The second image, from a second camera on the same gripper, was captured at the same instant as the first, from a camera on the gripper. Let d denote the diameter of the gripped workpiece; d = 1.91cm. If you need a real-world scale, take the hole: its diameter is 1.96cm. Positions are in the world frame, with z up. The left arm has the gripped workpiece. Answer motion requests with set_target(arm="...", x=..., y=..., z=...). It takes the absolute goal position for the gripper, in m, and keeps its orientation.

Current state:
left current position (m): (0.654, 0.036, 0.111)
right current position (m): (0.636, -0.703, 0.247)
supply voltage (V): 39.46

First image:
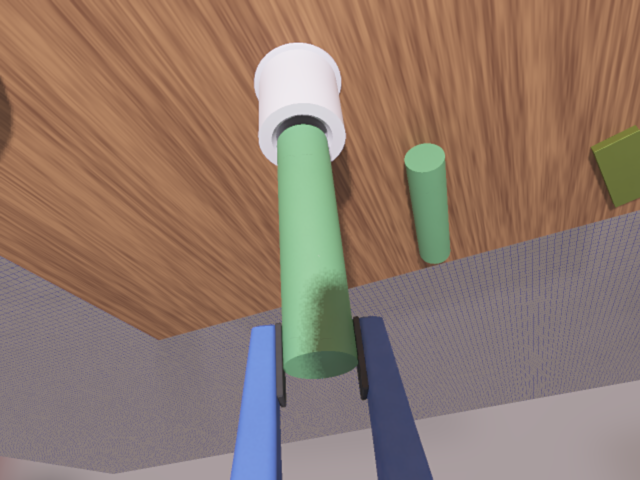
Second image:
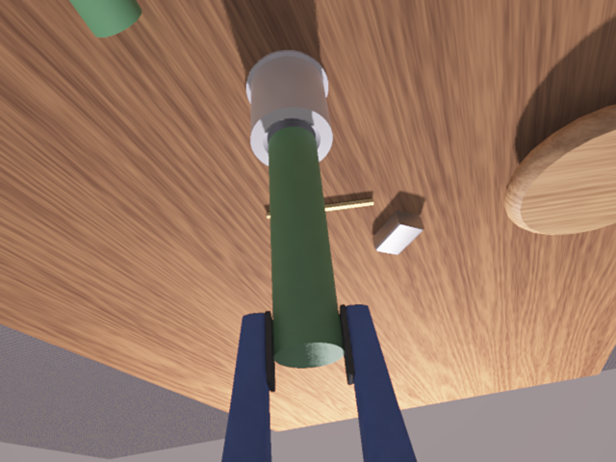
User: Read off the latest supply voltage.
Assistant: 39.46 V
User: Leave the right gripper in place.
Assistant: set_target(arm="right", x=0.636, y=-0.703, z=0.247)
